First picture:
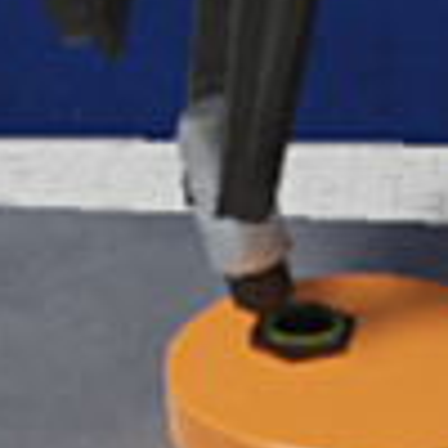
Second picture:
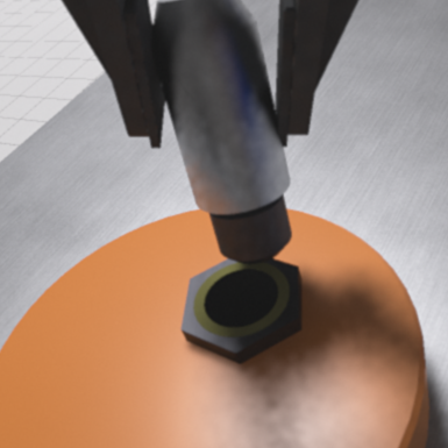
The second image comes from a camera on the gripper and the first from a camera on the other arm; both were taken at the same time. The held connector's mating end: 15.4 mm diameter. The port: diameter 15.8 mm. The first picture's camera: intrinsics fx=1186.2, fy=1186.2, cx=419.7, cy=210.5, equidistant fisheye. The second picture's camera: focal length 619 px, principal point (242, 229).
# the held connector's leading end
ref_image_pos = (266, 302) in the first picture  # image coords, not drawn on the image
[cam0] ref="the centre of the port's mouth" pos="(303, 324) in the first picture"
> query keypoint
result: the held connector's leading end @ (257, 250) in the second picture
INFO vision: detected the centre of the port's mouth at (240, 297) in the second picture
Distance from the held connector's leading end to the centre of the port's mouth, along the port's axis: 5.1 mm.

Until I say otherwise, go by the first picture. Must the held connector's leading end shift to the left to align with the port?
no
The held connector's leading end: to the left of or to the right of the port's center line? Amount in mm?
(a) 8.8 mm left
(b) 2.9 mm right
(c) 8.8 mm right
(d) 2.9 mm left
a
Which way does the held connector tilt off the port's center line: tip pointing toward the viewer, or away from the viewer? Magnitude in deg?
5° away
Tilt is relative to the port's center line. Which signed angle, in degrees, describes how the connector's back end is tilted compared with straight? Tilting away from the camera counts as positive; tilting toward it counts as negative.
-5°
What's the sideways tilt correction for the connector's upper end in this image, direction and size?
Right, 13°
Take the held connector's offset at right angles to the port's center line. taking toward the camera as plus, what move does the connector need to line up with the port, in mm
+1.9 mm
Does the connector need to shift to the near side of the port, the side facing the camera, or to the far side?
near
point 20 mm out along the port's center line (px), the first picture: (301, 248)
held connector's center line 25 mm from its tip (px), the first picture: (239, 212)
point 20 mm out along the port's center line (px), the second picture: (215, 226)
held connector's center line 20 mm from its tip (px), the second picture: (235, 162)
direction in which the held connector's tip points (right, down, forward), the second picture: [0.23, 0.86, 0.46]
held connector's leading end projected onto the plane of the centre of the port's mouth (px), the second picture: (263, 266)
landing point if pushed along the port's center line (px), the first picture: (266, 321)
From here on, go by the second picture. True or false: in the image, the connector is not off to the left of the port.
True
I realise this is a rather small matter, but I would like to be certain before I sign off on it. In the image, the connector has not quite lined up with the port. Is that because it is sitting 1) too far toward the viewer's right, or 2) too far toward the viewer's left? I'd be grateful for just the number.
1
